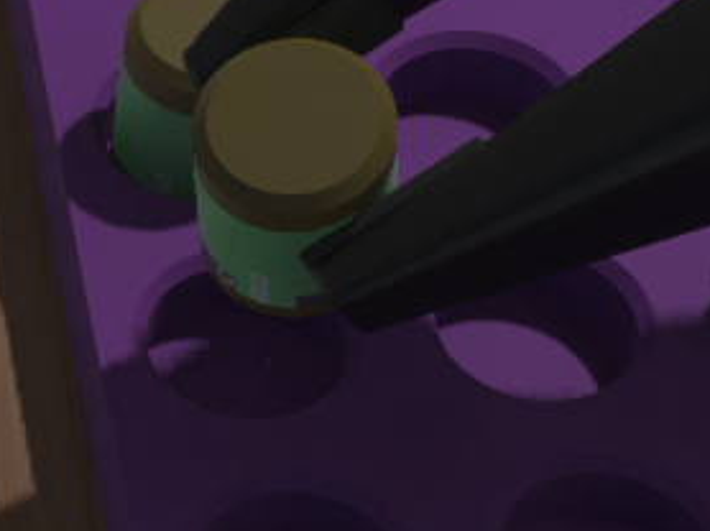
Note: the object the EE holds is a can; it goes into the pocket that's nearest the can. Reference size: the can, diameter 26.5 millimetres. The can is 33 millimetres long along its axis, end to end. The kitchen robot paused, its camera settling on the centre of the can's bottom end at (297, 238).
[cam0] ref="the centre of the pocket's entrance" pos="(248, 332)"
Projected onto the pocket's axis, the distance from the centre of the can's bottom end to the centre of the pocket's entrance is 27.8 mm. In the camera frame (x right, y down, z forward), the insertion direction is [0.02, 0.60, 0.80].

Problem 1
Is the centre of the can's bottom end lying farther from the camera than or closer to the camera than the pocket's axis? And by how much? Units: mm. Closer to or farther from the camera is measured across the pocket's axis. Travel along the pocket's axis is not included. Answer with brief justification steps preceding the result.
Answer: Leading end at (297, 238), pocket at (248, 332)
Gap along the axis ≈ 27.8 mm
Pushed straight in, it lands at (271, 367)
Its miss has a component of 30.6 px closer to the camera
Scale that way ≈ 5.13 px/mm
Offset = 30.6 / 5.13 = 6.0 mm
So: 6.0 mm closer
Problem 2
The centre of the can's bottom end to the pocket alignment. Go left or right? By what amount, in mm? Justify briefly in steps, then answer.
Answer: Leading end at (297, 238), pocket at (248, 332)
Gap along the axis ≈ 27.8 mm
Pushed straight in, it lands at (271, 367)
Its miss has a component of 28.7 px right
Scale that way ≈ 6.91 px/mm
Offset = 28.7 / 6.91 = 4.2 mm
So: 4.2 mm left
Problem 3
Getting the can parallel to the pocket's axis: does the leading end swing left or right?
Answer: left
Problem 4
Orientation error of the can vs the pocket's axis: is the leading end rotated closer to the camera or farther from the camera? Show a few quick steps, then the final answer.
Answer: Leading end at (297, 238)
30 mm back along its center line: (294, 130)
If it were straight, that would be at (328, 85)
The difference has a component of 43.8 px closer to the camera
At about 5.4 px/mm, that's 43.8 / 5.4 = 8.1 mm
Its top leans asin(8.1 / 30) = 16° that way, so its leading end points farther from the camera
So: farther
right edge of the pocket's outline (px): (349, 350)
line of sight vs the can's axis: 28 deg
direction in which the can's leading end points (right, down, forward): [0.19, 0.39, 0.90]
